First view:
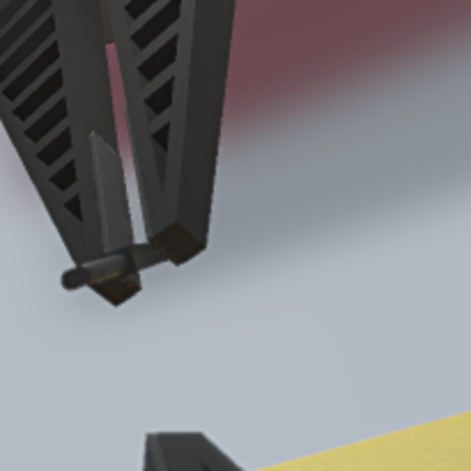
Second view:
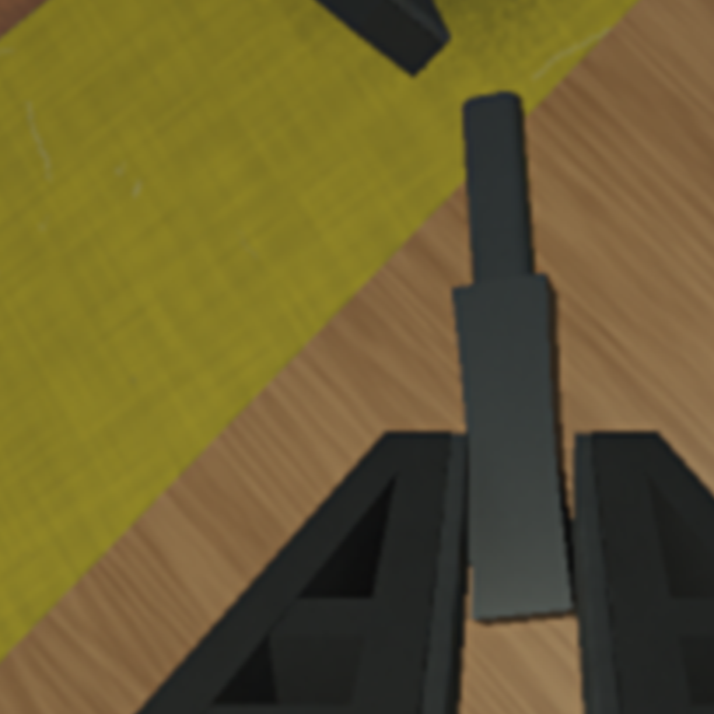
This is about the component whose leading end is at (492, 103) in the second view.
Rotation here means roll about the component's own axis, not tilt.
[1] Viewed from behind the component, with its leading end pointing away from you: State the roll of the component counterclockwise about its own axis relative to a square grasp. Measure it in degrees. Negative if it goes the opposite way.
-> 13
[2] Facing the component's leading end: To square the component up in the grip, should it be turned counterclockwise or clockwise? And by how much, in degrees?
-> 13° counterclockwise
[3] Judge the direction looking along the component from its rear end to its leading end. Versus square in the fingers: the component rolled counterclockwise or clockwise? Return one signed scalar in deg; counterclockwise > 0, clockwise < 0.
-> 13
